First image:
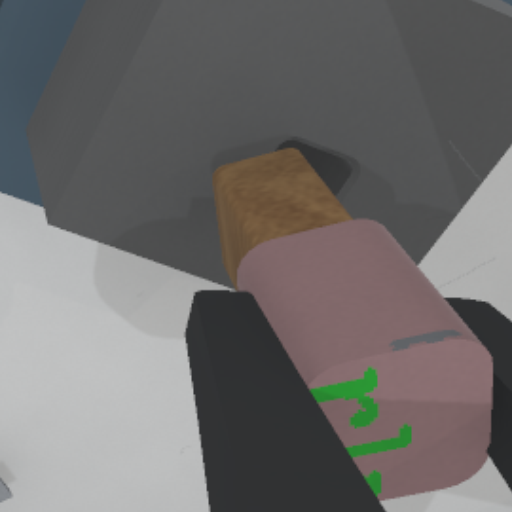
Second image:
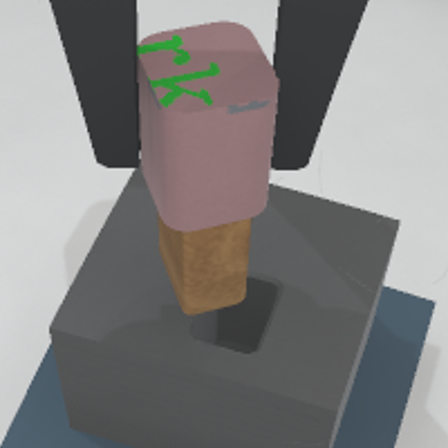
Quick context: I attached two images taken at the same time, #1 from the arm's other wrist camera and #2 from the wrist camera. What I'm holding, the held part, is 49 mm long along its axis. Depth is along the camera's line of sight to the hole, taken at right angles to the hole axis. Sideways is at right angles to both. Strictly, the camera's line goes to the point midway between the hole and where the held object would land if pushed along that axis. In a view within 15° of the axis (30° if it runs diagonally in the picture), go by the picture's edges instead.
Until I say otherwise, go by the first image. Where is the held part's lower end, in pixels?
[259, 209]
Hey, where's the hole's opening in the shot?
[288, 204]
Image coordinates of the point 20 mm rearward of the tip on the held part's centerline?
[305, 281]
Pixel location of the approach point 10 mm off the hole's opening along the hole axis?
[310, 236]
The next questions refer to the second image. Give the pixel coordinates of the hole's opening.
[237, 308]
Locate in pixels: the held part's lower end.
[201, 275]
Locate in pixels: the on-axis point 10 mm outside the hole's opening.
[239, 275]
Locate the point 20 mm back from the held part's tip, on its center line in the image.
[203, 199]
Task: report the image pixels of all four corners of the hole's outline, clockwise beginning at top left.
[221, 266], [282, 283], [254, 354], [190, 335]
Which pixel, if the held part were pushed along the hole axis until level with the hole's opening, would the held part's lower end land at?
[201, 298]
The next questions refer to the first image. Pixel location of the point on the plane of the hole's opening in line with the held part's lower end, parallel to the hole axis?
[246, 188]
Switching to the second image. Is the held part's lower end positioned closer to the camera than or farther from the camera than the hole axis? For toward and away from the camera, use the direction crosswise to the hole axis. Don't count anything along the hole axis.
Farther
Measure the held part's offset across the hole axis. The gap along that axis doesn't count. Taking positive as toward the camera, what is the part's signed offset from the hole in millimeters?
-2.1 mm
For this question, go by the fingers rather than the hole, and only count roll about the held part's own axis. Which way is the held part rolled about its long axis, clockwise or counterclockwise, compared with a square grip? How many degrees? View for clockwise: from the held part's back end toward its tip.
18.6° counterclockwise
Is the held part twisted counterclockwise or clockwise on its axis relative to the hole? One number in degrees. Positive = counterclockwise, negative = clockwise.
37.3
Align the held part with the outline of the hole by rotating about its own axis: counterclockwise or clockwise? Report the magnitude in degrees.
37.3° clockwise
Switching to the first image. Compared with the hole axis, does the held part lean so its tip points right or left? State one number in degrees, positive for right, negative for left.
0.0
